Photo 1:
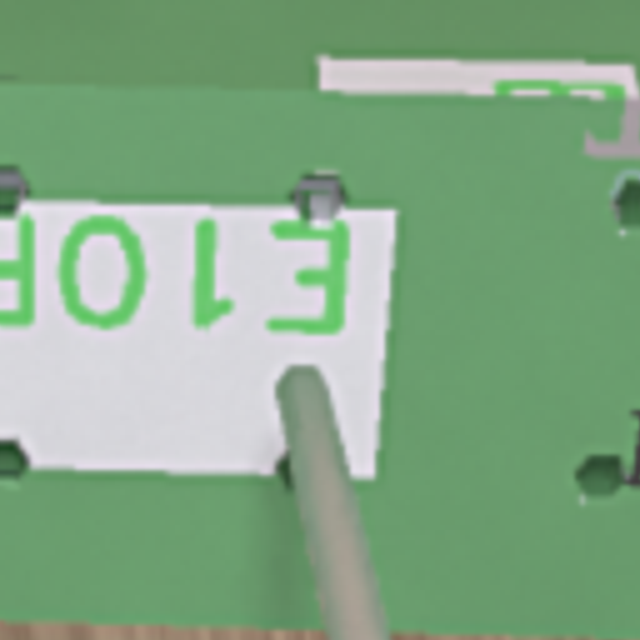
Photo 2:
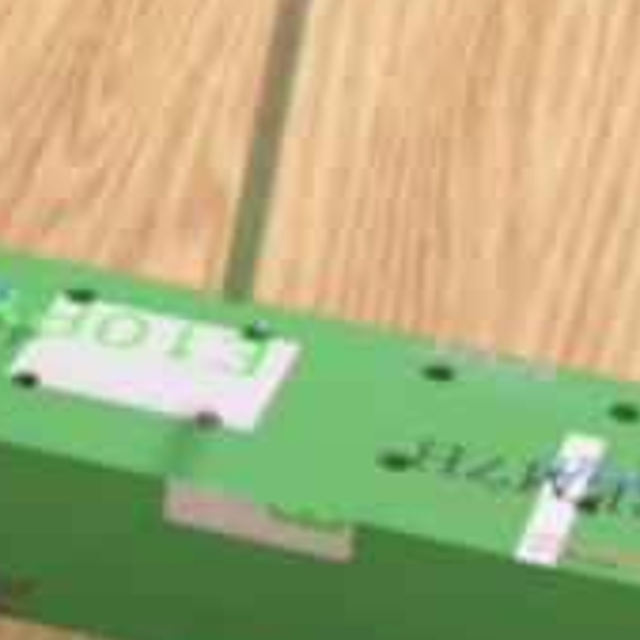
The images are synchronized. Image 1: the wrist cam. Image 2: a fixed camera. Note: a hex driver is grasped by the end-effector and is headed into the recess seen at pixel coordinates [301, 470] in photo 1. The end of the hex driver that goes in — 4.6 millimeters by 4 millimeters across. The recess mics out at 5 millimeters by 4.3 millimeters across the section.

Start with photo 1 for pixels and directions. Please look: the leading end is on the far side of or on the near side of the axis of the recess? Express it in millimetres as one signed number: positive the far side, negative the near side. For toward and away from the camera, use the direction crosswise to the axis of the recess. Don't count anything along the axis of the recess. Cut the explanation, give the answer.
-15.2
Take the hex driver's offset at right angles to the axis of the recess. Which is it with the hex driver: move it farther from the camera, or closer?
Move it farther from the camera, 15.2 mm.
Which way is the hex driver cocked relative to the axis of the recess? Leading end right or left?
Left
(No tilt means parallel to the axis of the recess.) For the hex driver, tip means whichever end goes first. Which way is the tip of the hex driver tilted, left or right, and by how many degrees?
Left, 6 degrees
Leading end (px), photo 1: [300, 384]
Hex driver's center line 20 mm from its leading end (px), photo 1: [331, 517]
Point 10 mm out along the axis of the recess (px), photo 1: [303, 529]
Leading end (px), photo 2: [234, 298]
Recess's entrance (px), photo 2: [206, 419]
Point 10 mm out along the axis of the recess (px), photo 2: [211, 357]
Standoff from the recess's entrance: 11.4 mm
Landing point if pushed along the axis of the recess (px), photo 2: [228, 367]
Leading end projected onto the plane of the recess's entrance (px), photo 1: [298, 319]
